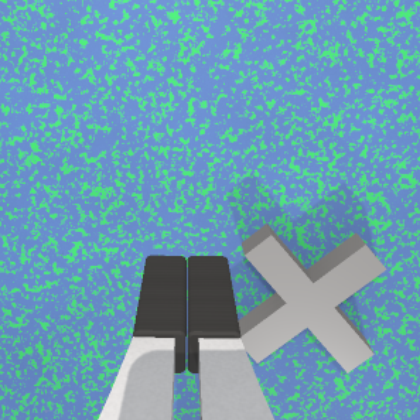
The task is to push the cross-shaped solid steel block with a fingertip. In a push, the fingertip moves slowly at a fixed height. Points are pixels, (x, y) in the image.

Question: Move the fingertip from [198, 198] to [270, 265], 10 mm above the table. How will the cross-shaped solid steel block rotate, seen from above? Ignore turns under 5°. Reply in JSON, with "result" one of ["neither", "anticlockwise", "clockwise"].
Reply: {"result": "neither"}
